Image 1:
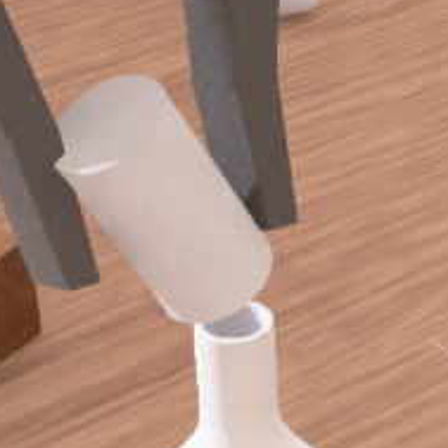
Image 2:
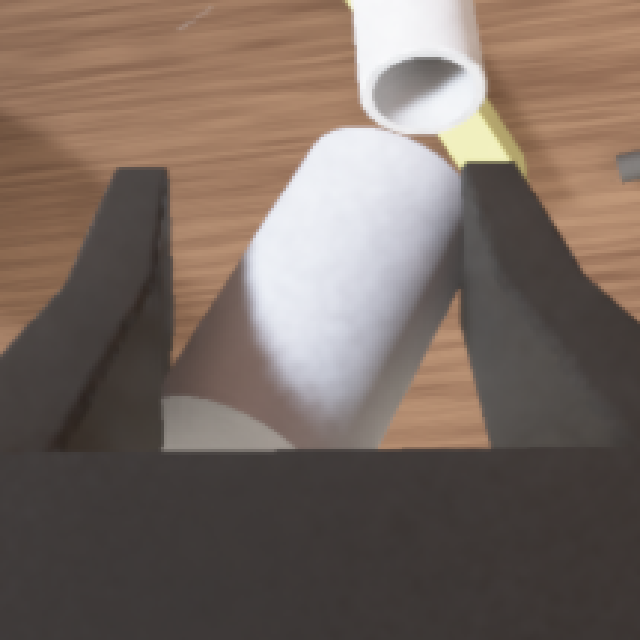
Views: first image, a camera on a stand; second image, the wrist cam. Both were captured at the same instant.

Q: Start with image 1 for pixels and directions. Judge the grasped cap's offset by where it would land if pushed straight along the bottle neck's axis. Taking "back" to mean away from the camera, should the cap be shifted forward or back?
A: back

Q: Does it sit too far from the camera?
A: No.

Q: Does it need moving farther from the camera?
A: Yes.

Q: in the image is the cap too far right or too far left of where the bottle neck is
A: too far left

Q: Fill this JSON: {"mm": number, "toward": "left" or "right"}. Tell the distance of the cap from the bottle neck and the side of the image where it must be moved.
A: {"mm": 2, "toward": "right"}

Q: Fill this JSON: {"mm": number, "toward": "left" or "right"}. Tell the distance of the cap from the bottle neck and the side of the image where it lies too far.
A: {"mm": 2, "toward": "left"}

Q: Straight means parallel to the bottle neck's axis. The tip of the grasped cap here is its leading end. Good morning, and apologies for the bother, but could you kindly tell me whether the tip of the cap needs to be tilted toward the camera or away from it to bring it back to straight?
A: Toward

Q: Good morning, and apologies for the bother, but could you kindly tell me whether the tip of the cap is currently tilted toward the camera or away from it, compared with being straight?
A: Away

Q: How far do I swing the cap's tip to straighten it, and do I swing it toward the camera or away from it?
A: 12°, toward the camera

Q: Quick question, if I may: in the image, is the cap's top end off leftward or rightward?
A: It is off 25° leftward.

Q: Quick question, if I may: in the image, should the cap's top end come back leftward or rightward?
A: It should come back 25° rightward.

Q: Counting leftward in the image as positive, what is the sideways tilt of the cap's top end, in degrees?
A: 25°
